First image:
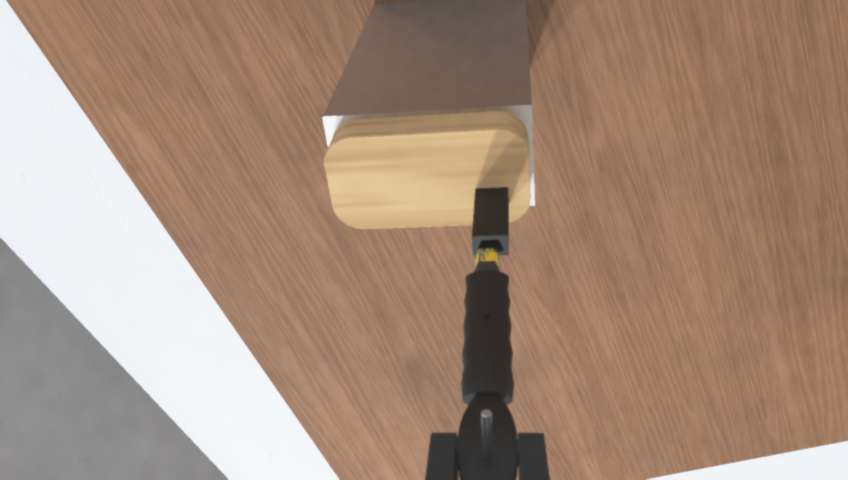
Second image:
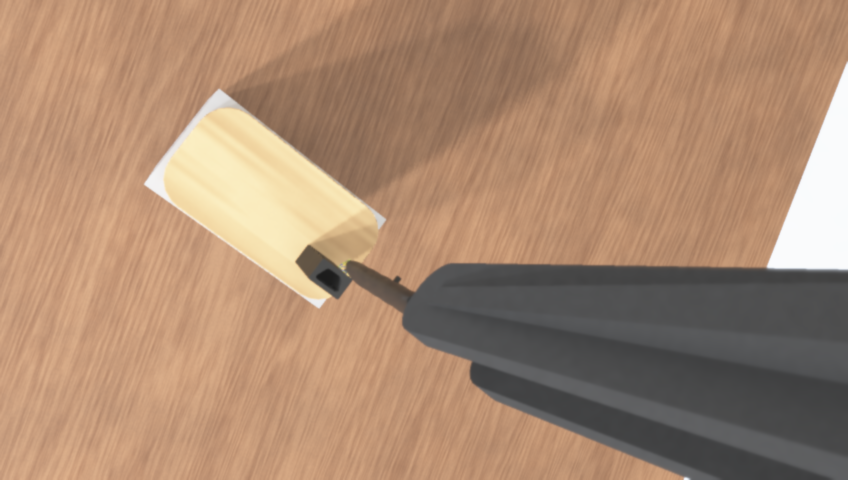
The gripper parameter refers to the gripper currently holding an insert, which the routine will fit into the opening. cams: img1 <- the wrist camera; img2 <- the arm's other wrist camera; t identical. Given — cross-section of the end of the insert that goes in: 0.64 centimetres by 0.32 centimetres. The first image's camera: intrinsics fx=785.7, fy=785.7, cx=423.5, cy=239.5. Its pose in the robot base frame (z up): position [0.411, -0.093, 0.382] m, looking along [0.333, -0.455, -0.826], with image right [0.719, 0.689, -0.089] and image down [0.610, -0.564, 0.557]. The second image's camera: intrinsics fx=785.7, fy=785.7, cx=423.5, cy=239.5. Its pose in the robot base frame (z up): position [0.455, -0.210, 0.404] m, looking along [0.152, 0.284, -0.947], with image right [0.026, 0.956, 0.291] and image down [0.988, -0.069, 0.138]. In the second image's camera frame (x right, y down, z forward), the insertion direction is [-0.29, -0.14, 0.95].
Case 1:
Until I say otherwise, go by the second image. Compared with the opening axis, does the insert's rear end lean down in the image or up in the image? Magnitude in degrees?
up, 1°

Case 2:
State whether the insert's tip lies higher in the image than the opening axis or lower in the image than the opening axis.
higher

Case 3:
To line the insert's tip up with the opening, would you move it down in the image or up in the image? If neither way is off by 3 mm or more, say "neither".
down

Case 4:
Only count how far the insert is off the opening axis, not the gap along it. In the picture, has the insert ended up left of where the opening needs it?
No

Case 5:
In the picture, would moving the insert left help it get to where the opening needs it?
Yes

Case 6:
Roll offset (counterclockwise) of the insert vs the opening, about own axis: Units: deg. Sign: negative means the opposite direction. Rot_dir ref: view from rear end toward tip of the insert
-2

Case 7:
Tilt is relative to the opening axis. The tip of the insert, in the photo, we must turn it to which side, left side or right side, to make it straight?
right

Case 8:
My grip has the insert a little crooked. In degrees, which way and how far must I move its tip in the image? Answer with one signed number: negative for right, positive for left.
-3°
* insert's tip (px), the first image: (486, 253)
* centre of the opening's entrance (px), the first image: (490, 245)
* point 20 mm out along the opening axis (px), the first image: (488, 291)
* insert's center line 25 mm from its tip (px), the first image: (487, 312)
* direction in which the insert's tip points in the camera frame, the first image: [0.07, -0.51, 0.86]
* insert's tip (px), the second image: (351, 269)
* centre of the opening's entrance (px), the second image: (330, 279)
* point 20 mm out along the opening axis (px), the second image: (346, 295)
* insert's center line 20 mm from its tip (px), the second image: (374, 283)
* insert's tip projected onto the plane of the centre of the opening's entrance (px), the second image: (342, 261)
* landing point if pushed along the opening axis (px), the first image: (487, 229)

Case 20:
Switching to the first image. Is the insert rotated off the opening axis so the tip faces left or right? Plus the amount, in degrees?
left, 1°
